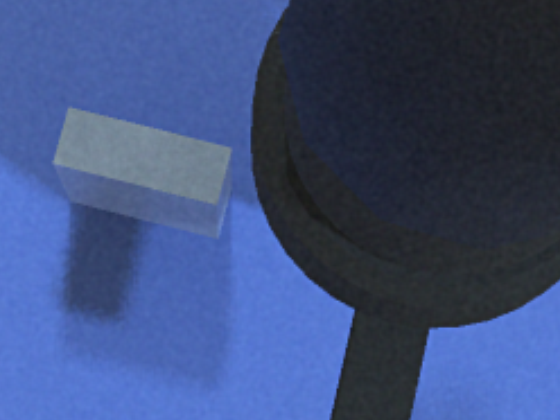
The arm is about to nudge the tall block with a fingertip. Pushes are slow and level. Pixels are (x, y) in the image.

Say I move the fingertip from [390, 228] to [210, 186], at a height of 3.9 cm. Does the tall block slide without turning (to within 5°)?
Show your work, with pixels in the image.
In the image, it goes mostly left.
The center of mass is at [147, 176]. Projected to the push's height, it's at [145, 171].
The push's line passes through the center of mass.
Pushing left, through the center of mass, slides it with almost no turn.
Answer: Yes.
